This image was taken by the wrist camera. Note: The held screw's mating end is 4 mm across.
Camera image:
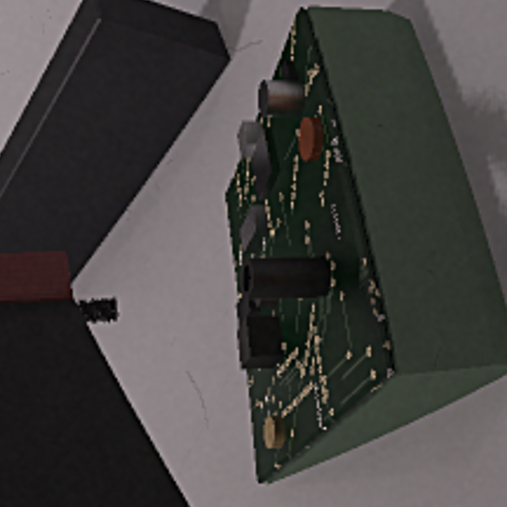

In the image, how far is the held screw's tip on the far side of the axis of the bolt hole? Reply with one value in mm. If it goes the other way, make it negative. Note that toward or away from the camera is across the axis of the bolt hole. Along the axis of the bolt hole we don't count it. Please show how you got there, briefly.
Tip at (116, 309), bolt hole at (246, 278)
Gap along the axis ≈ 22.9 mm
Pushed straight in, it lands at (263, 308)
Its miss has a component of 16.9 px to the near side
Scale that way ≈ 1.84 px/mm
Offset = 16.9 / 1.84 = 9.2 mm
So: -9.2
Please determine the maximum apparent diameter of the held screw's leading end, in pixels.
26
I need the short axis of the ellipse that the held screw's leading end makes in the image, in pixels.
3
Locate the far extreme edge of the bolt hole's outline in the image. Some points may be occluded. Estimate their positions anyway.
(242, 278)
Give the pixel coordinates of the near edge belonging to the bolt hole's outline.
(250, 278)
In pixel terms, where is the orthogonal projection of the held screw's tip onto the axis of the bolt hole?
(109, 278)
